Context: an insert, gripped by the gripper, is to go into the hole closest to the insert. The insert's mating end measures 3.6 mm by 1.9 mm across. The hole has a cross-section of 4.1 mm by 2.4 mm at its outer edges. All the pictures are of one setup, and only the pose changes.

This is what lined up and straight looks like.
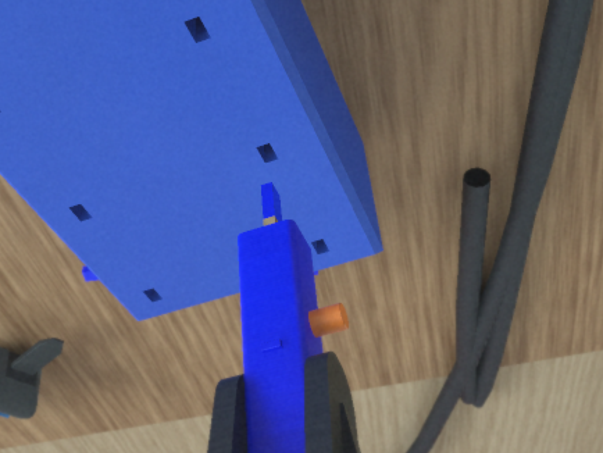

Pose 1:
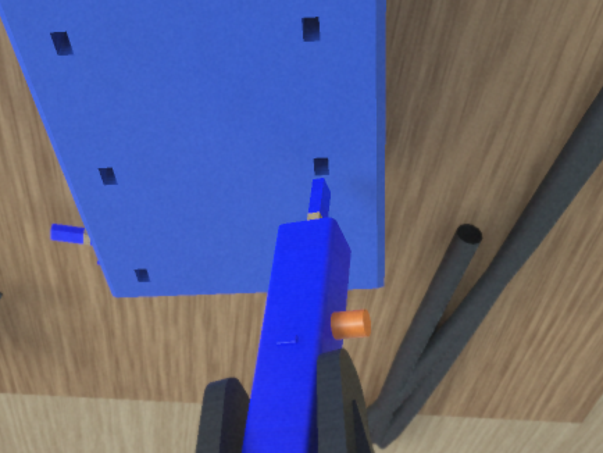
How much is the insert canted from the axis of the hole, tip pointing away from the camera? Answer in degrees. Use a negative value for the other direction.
0
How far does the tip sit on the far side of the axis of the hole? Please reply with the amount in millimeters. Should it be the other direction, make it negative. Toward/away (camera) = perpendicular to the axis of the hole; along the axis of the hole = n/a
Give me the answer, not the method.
0
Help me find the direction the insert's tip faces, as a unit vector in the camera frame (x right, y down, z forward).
[0.12, -0.75, 0.65]
